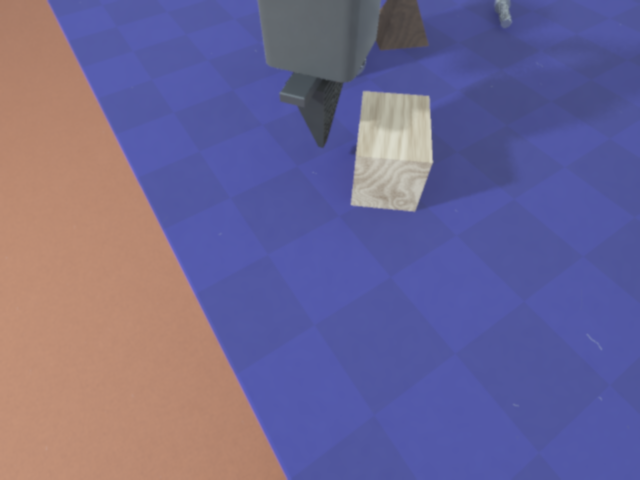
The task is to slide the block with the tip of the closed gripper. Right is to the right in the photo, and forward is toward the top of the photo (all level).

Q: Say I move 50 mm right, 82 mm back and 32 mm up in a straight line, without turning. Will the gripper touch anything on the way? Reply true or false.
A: true
